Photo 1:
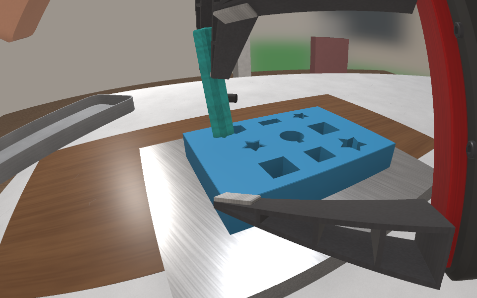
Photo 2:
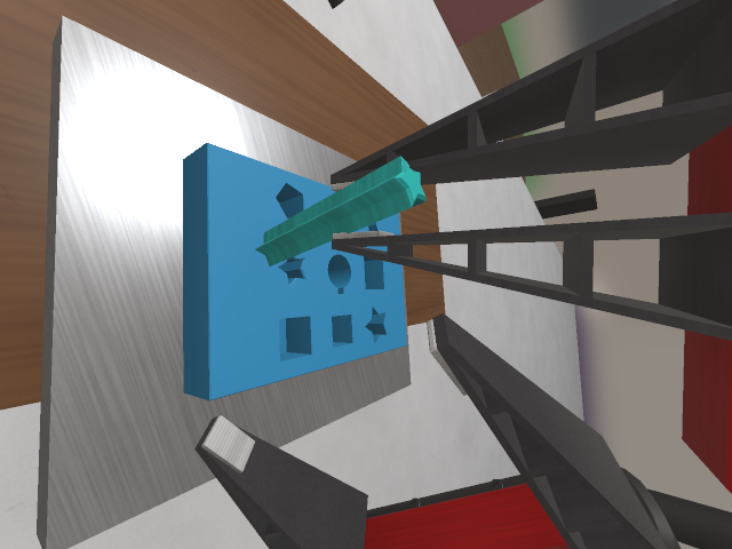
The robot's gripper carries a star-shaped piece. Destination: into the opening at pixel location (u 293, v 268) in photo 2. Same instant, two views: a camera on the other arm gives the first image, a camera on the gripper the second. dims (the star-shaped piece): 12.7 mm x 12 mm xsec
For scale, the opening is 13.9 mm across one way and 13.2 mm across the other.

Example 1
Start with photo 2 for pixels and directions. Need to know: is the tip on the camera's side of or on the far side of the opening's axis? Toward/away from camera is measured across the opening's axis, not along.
Camera's side
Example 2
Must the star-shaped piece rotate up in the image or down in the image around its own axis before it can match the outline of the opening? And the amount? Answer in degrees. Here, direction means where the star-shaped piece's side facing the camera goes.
Up, 4°
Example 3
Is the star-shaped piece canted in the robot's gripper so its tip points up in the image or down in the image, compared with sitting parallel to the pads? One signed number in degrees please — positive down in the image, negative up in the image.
13
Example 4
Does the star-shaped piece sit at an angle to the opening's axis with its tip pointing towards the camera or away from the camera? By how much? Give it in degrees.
Away, 3°
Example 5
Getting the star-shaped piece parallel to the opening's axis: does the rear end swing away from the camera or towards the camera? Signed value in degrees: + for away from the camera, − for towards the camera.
3
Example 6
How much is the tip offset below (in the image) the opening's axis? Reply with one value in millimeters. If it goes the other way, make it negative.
-8.7
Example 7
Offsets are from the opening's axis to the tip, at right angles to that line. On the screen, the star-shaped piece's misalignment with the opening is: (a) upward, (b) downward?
(a) upward
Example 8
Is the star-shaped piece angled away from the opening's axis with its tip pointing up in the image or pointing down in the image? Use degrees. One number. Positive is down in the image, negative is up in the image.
7
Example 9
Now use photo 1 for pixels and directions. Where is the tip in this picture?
(223, 135)
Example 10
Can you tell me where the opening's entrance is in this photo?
(253, 145)
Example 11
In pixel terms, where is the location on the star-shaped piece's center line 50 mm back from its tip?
(207, 51)
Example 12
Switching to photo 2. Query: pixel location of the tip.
(270, 250)
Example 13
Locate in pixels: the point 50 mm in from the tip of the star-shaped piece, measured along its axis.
(371, 201)
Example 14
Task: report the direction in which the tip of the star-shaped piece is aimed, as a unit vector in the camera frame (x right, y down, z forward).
[-0.73, 0.20, 0.65]
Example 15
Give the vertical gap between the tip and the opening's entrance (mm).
8.8 mm
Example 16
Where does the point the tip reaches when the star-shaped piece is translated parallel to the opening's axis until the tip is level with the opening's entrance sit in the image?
(256, 253)
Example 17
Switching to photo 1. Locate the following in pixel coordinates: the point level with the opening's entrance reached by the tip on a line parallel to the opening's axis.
(224, 148)
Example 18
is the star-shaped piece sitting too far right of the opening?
no
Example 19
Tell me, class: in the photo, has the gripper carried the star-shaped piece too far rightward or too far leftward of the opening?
It has carried it too far leftward.
